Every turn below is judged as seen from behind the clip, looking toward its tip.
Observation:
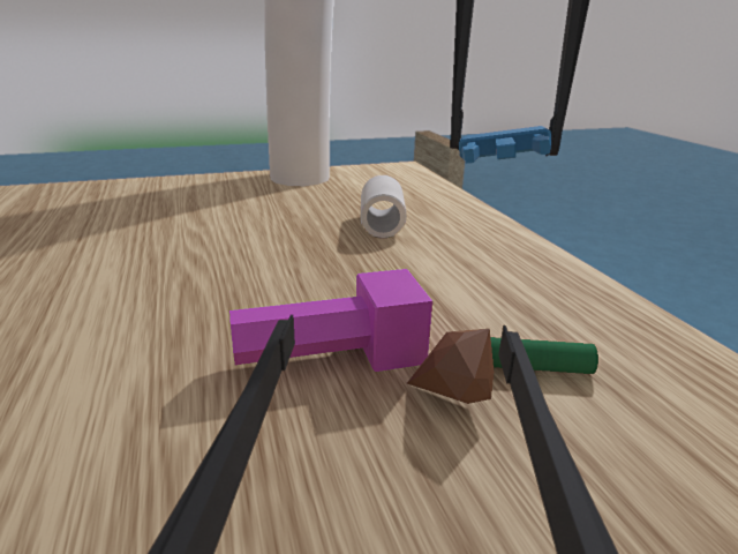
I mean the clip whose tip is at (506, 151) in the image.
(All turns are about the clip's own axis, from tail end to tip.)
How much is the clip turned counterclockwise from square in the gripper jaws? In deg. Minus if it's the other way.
-11
